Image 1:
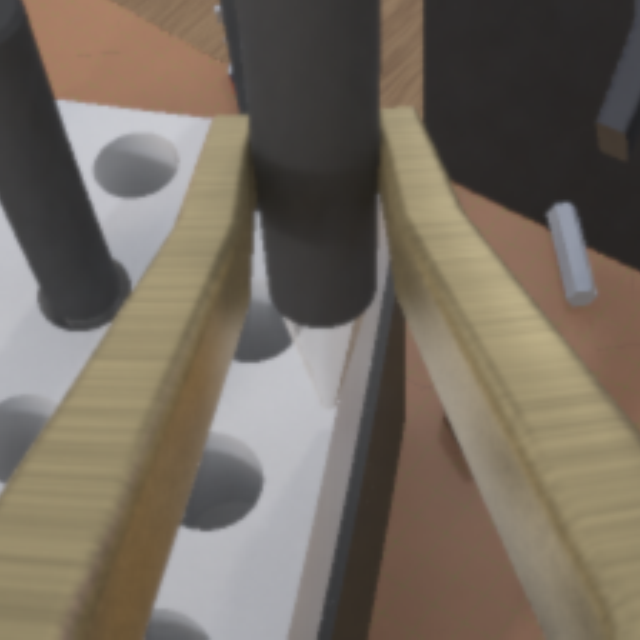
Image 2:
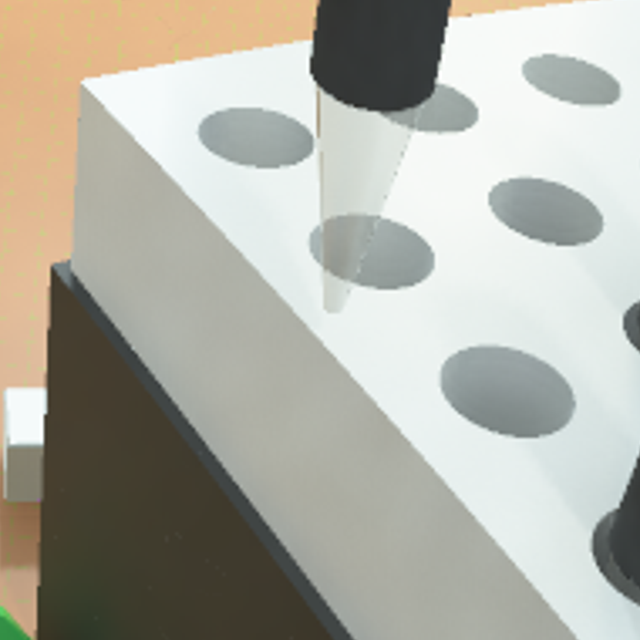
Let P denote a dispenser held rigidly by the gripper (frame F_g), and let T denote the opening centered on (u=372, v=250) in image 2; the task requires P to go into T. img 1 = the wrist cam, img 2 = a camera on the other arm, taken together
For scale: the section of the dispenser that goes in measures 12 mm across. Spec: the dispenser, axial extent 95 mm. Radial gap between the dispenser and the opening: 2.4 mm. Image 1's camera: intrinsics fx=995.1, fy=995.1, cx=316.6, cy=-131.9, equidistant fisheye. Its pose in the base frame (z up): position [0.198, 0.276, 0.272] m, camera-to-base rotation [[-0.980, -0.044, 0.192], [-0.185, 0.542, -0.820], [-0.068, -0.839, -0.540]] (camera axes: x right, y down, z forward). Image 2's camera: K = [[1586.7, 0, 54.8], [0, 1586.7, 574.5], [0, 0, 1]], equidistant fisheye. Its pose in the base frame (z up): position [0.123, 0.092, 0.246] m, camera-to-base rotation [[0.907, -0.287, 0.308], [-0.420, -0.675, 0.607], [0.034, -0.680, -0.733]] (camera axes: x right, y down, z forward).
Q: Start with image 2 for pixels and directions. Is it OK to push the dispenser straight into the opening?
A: Not yet. Swing the dispenser's rear end 2 deg away from the viewer, pivoting on its tip. Move the dispenser 3 mm to the right and 21 mm away from the viewer. Then guide it straight in.
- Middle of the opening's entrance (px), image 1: (207, 480)
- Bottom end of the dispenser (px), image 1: (328, 402)
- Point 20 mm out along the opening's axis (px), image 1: (183, 425)
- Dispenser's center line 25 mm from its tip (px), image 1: (323, 314)
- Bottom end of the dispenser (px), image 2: (333, 307)
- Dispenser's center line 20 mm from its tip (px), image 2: (357, 167)
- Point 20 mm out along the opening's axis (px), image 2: (397, 118)
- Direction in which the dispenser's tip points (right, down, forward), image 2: [-0.02, 0.65, 0.76]
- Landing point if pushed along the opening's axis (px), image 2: (326, 340)
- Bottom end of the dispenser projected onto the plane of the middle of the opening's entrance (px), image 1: (330, 416)

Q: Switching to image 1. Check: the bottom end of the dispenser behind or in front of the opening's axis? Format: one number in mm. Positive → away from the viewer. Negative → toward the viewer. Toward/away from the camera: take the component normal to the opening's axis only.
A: 6

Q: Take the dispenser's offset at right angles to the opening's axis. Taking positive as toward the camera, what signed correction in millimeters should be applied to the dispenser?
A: +6 mm
